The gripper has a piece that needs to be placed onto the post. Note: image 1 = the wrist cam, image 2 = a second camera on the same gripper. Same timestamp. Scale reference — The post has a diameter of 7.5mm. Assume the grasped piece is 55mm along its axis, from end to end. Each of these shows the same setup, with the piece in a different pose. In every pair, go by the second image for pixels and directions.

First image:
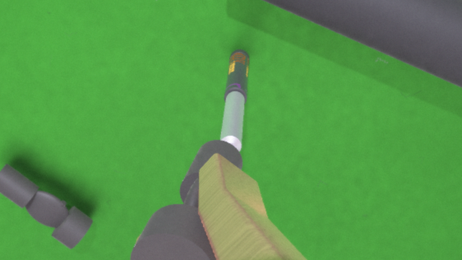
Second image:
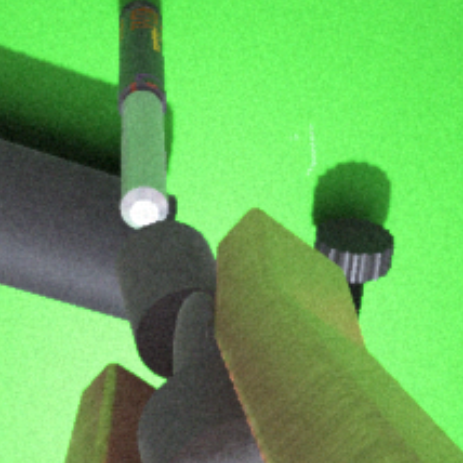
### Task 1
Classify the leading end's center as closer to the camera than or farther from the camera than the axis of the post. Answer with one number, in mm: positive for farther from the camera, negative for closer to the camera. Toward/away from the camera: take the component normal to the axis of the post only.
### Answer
2.0
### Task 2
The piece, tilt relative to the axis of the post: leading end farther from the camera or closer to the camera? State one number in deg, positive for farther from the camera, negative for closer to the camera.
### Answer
0.7
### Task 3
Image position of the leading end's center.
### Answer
(164, 264)

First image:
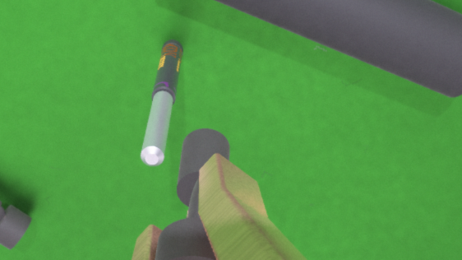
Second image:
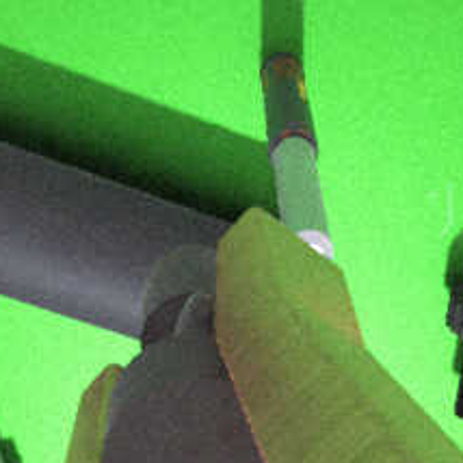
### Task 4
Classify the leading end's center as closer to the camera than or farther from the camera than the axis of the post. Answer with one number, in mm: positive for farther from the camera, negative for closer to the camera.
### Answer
4.1
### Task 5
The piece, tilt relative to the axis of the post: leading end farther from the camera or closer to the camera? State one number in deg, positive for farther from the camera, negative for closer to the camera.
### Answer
6.4
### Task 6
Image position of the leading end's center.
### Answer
(193, 290)

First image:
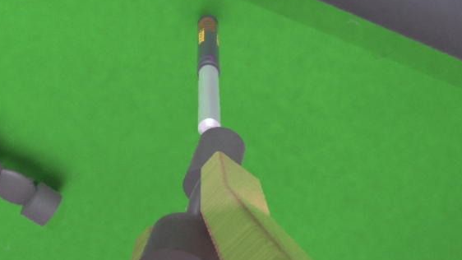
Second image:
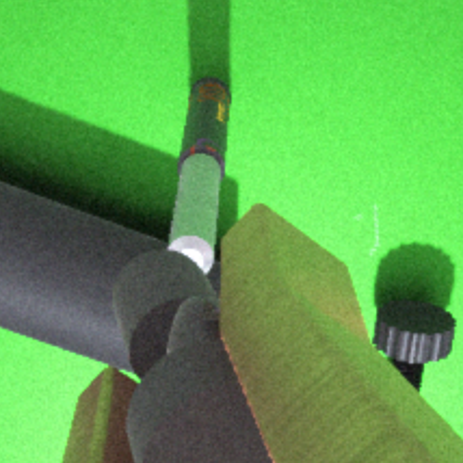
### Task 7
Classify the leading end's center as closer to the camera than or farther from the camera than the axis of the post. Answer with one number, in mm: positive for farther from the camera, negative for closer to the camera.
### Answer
1.6
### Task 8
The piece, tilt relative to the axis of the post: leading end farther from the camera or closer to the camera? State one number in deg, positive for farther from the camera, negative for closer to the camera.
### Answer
6.0
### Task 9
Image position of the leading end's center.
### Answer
(160, 295)

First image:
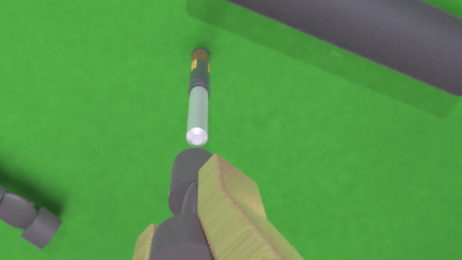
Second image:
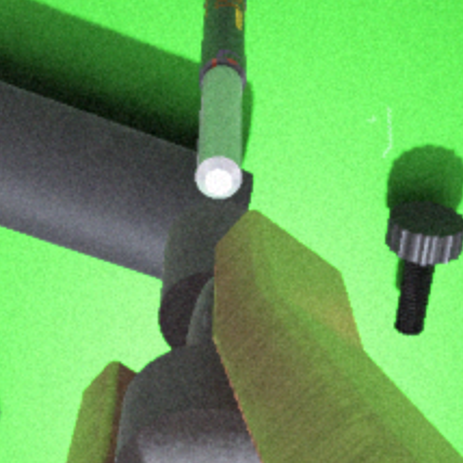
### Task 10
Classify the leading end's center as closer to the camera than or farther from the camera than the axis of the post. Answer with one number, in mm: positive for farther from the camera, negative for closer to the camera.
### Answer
0.0
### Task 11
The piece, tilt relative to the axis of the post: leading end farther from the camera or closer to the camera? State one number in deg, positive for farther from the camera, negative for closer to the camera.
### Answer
0.0
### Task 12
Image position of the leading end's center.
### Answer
(216, 244)

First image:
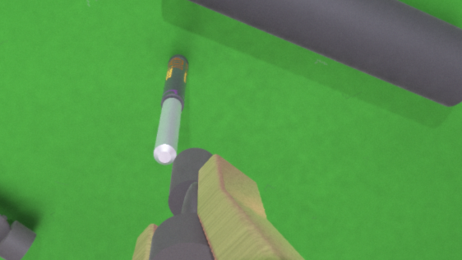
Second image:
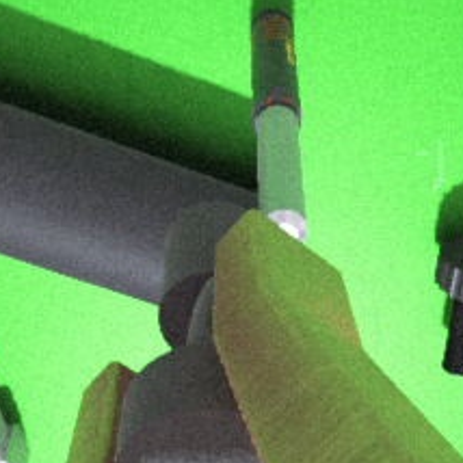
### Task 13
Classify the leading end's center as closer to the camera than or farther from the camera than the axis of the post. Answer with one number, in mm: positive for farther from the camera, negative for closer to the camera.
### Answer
-1.5
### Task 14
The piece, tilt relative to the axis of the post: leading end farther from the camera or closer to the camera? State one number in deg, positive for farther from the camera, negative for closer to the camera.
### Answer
0.0
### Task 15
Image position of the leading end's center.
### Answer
(216, 244)

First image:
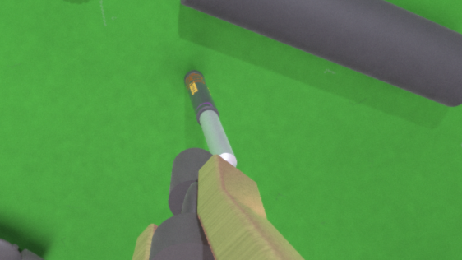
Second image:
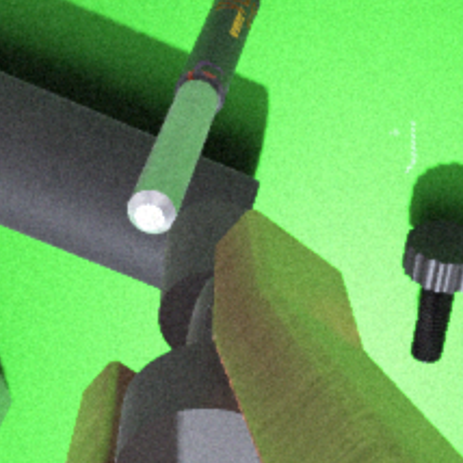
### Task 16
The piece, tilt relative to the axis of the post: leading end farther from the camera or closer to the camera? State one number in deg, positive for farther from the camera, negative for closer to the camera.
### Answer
4.9
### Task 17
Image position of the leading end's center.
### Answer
(216, 244)
